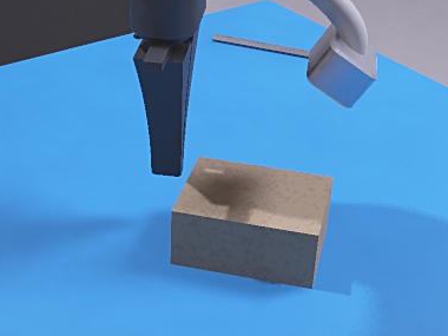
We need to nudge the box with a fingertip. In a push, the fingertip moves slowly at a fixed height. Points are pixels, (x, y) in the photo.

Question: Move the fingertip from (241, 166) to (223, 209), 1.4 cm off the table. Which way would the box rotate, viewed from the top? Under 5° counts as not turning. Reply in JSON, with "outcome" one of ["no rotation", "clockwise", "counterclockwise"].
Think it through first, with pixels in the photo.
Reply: In the photo, it goes mostly down.
The center of mass is at (253, 219). Projected to the push's height, it's at (252, 224).
The push's line passes left of the center of mass.
Pushing down, left of the center of mass, turns it counterclockwise.
Answer: {"outcome": "counterclockwise"}
